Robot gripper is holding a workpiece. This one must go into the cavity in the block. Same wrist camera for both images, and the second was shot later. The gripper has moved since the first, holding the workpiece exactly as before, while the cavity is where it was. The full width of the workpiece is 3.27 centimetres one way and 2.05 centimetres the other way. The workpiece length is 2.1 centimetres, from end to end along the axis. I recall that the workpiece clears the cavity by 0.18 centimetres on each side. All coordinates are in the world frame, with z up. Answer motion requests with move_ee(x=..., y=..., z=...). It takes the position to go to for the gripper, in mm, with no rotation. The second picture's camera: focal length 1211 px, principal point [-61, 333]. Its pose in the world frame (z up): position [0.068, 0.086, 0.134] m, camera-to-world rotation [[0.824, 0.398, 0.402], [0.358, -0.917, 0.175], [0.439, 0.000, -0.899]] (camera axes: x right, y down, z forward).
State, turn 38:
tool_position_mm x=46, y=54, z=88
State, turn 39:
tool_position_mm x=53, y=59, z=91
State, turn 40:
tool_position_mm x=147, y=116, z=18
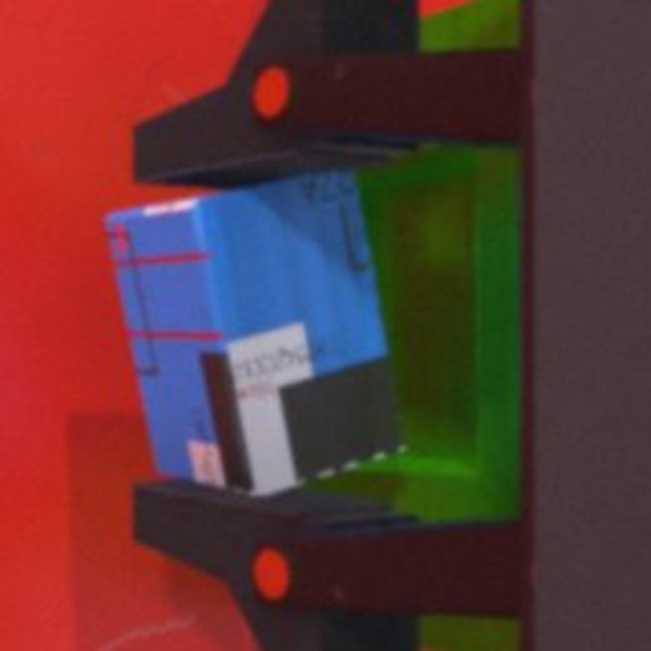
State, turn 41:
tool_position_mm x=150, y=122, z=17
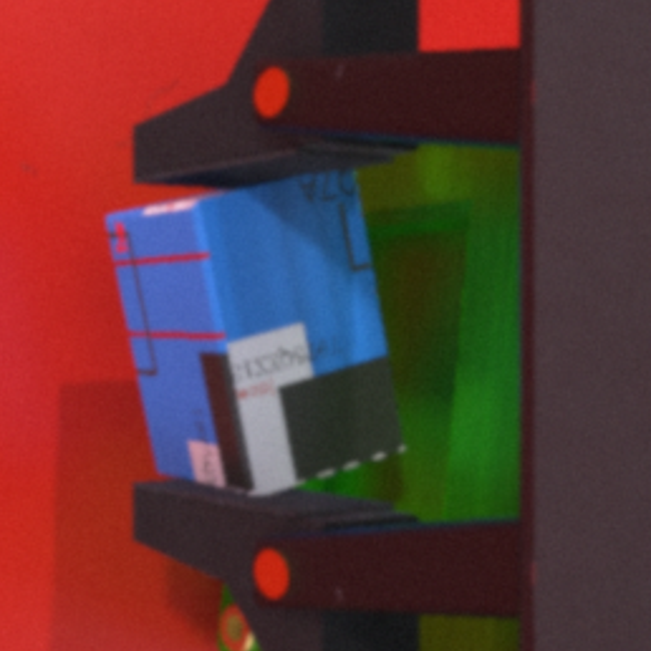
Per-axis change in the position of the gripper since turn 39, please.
x=97, y=63, z=-74
